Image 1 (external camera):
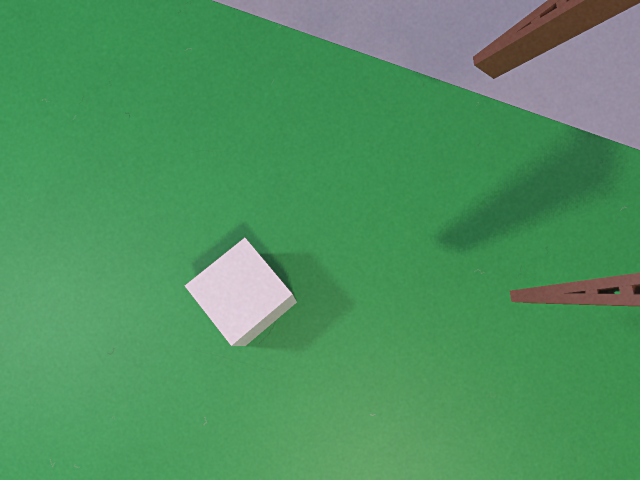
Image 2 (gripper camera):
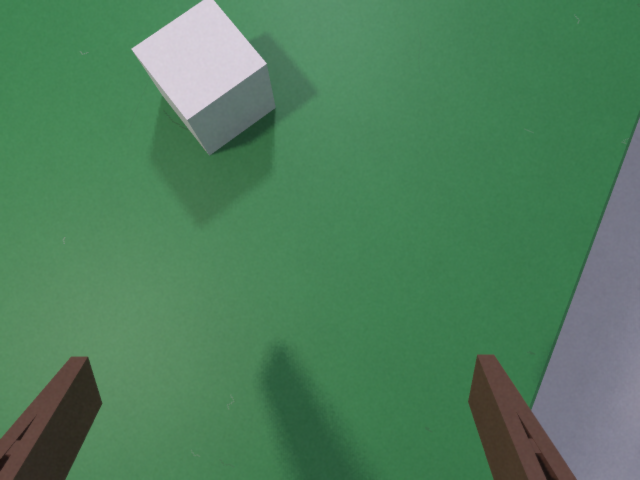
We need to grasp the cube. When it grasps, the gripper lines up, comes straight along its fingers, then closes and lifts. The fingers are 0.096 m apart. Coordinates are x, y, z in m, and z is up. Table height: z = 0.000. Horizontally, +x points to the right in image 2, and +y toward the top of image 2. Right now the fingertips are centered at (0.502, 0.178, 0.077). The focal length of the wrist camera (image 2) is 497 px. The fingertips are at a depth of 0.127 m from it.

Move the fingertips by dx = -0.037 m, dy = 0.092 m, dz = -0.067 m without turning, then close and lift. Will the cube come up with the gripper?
No.

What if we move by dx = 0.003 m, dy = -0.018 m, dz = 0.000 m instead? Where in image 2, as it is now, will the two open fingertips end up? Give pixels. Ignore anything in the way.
(100, 455) and (488, 454)

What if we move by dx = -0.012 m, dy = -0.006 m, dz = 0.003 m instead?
(39, 408) and (429, 406)

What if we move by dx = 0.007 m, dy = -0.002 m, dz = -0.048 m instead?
(176, 374) and (453, 373)
